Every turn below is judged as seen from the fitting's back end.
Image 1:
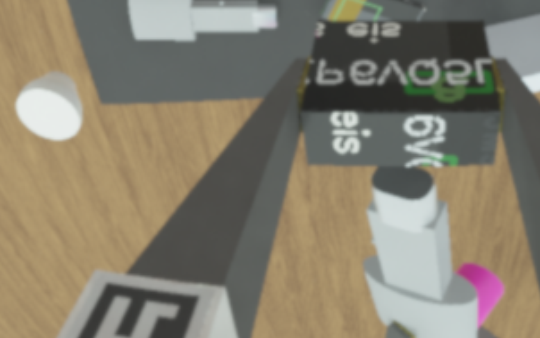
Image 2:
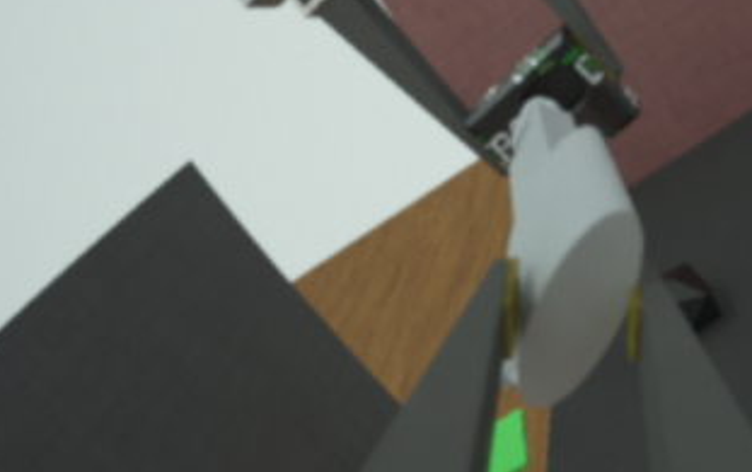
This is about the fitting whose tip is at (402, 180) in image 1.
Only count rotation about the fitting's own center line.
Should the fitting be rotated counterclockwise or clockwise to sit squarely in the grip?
counterclockwise
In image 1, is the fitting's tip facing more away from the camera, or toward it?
toward
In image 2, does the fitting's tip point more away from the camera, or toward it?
away
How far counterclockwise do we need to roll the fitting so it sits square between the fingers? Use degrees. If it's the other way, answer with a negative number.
23
